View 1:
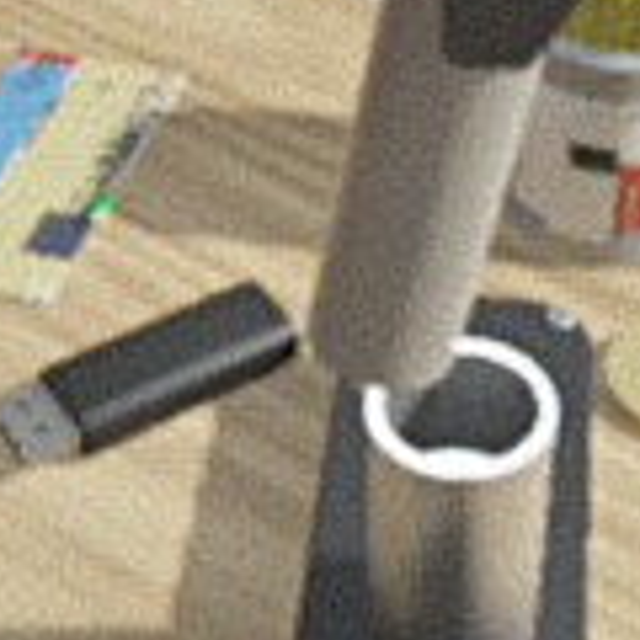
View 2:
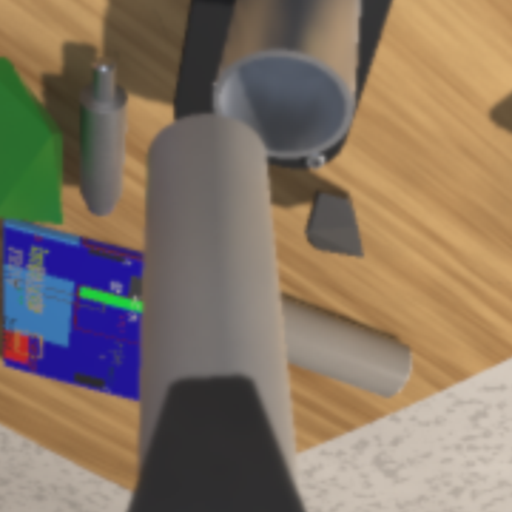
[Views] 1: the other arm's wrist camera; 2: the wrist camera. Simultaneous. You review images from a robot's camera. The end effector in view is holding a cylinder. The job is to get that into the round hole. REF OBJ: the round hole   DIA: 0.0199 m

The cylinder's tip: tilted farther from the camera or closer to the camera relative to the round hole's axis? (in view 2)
farther
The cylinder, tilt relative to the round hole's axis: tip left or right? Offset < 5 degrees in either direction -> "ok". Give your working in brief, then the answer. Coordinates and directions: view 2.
Tip at (206, 153)
30 mm back along its center line: (211, 312)
If it were straight, that would be at (168, 313)
The difference has a component of 42.5 px right
At about 7.89 px/mm, that's 42.5 / 7.89 = 5.4 mm
Its back end leans asin(5.4 / 30) = 10° that way, so its tip points left
Answer: left
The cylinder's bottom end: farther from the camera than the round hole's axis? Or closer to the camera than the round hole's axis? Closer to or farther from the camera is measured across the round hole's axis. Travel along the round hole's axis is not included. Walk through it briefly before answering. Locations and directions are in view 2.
View 2: tip at (206, 153), round hole at (282, 106)
View 1: tip at (377, 346), round hole at (461, 406)
Let g be the gap along the axis, d the offset away from view 2's camera, and s the offset to the right in view 2
s ≈ -10.1 mm
In view 2 it looks 8.7 mm out along the axis: 0.65 g + 0.76 d + 0.04 s = 8.7
In view 1 it looks 6.3 mm out along the axis: 0.7 g - 0.72 d = 6.3
Solving: g = 11.3 mm, d = 2.3 mm
Answer: farther
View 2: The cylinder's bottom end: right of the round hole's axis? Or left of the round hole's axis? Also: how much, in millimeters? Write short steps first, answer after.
Tip at (206, 153), round hole at (282, 106)
Gap along the axis ≈ 11.4 mm
Pushed straight in, it lands at (217, 104)
Its miss has a component of 64.1 px left
Scale that way ≈ 6.33 px/mm
Offset = 64.1 / 6.33 = 10.1 mm
Answer: left, 10.1 mm
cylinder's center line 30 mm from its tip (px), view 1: (431, 141)
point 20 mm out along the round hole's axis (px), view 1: (468, 282)
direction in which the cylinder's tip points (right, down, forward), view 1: [-0.21, 0.79, 0.58]
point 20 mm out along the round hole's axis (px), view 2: (268, 197)
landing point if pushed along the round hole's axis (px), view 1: (376, 414)
